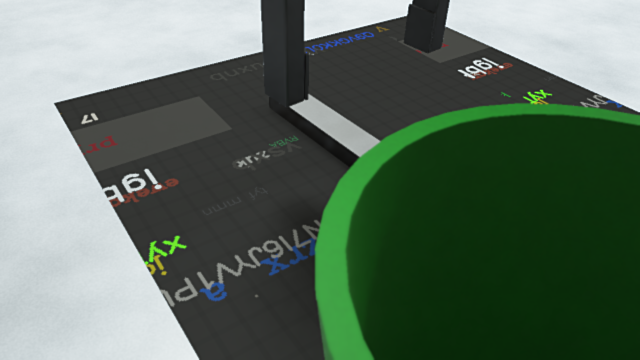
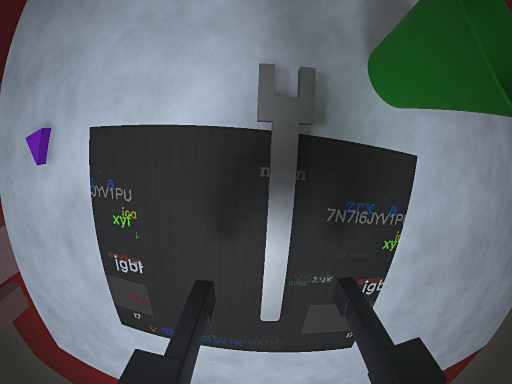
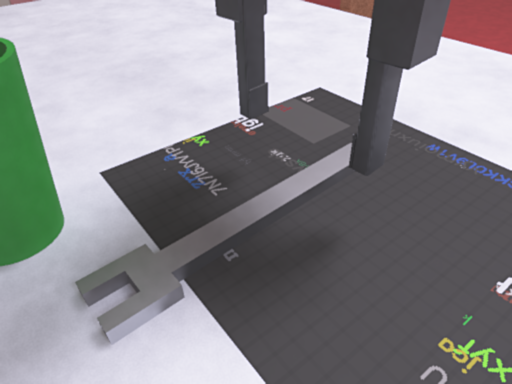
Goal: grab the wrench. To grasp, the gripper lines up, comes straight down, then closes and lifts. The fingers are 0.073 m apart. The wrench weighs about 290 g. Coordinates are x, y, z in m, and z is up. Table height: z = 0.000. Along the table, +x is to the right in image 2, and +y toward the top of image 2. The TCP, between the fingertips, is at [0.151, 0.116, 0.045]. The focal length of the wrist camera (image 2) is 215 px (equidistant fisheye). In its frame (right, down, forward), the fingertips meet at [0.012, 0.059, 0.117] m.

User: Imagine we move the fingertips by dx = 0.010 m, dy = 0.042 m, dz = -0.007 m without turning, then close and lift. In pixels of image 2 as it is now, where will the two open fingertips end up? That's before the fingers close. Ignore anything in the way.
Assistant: [229, 222] and [357, 220]

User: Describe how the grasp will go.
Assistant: The fingers miss it, and close on air.

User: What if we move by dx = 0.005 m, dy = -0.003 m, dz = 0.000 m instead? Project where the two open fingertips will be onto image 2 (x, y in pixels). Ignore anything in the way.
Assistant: [223, 295] and [341, 291]
